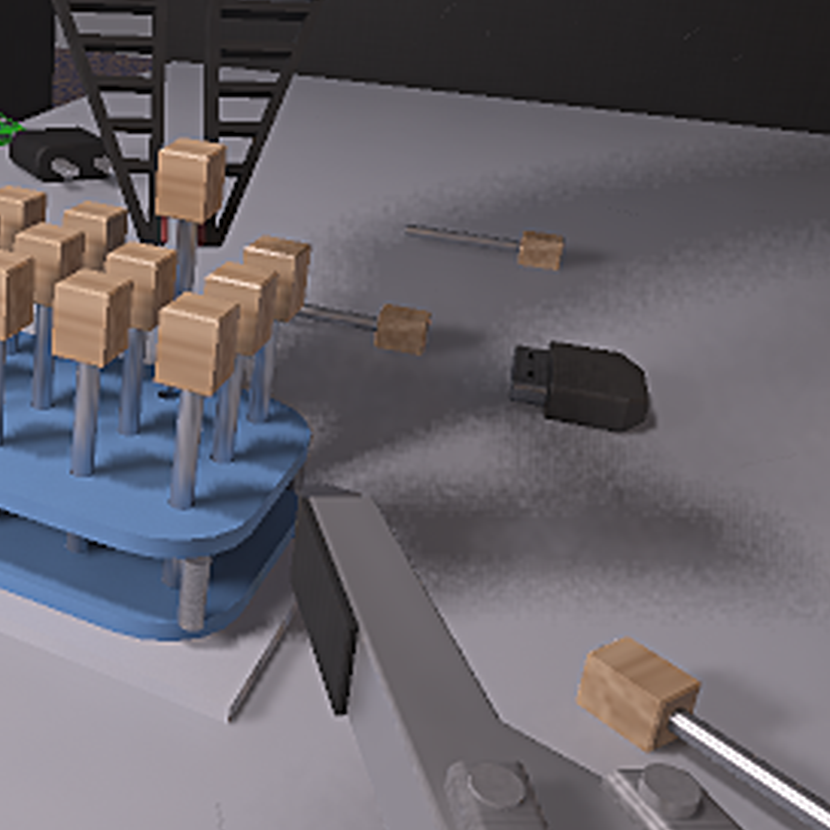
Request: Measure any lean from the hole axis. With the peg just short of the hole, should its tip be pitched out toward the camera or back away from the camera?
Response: Out toward the camera
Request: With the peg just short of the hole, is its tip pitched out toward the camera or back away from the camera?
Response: Back away from the camera
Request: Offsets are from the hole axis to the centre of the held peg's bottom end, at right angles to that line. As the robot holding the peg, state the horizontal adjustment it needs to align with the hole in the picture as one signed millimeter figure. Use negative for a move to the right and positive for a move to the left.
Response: +2 mm
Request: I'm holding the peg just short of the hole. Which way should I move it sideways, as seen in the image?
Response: Left.
